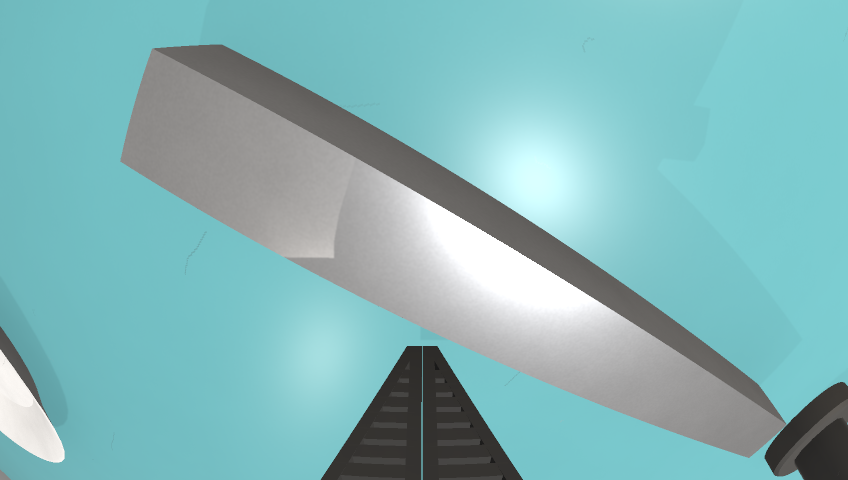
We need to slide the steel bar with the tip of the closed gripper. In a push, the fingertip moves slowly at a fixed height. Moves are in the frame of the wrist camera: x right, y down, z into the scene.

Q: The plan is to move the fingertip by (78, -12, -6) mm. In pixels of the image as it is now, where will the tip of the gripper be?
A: (658, 320)

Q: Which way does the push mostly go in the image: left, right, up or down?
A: right

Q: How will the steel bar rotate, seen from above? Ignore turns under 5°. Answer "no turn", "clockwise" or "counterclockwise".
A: no turn
